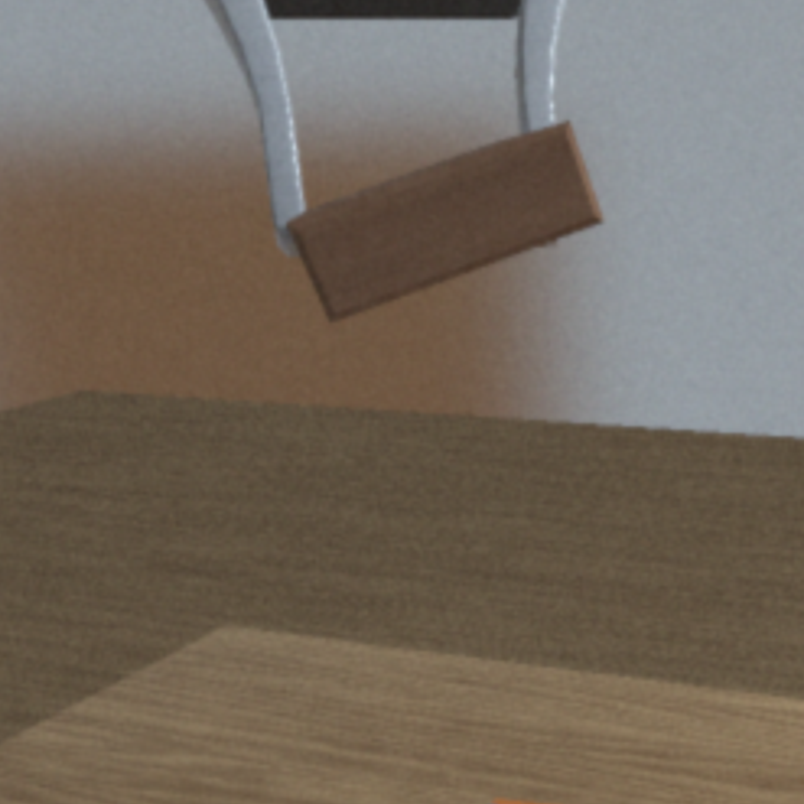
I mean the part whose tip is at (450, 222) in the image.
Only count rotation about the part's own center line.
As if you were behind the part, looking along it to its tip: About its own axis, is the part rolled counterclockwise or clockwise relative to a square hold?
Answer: Clockwise
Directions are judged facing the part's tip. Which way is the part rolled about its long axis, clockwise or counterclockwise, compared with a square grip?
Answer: Counterclockwise
